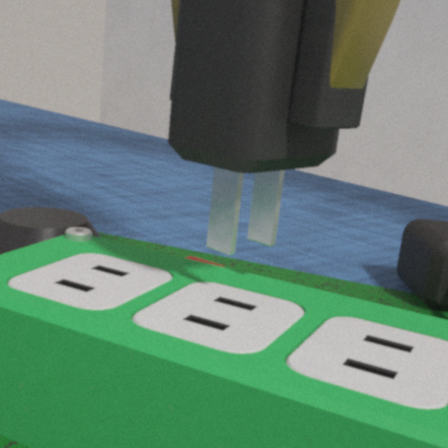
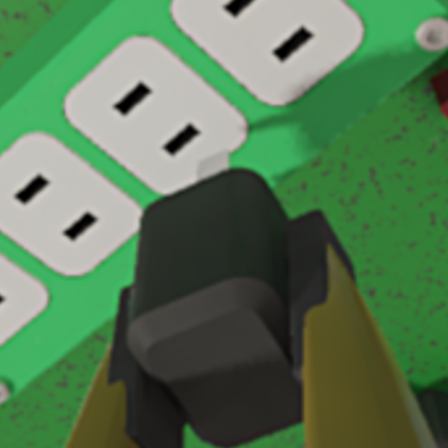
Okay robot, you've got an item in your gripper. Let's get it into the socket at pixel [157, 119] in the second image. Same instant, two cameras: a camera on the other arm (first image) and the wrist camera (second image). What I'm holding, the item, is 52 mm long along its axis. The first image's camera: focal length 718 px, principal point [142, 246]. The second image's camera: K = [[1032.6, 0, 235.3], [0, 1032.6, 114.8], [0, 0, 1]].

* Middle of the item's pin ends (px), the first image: [241, 247]
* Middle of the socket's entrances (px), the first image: [221, 312]
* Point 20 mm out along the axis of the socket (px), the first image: [232, 208]
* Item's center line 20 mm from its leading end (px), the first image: [252, 149]
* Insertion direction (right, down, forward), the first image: [-0.07, 0.96, 0.28]
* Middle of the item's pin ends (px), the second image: [230, 182]
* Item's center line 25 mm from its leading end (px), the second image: [231, 266]
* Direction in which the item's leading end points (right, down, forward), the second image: [-0.02, -0.51, 0.86]
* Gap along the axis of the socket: 8.7 mm
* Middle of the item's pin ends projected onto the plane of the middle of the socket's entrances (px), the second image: [229, 157]
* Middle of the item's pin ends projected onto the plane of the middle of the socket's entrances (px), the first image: [236, 287]
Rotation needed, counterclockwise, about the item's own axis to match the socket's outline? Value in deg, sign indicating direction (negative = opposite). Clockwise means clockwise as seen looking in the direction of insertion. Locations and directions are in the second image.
17
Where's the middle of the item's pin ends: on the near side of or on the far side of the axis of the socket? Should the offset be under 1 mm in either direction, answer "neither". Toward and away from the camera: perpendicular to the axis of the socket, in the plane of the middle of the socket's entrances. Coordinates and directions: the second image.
Far side
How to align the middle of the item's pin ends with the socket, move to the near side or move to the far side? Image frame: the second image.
Near side
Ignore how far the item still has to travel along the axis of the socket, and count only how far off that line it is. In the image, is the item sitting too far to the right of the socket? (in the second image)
Yes
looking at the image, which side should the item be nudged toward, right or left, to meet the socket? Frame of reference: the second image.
left
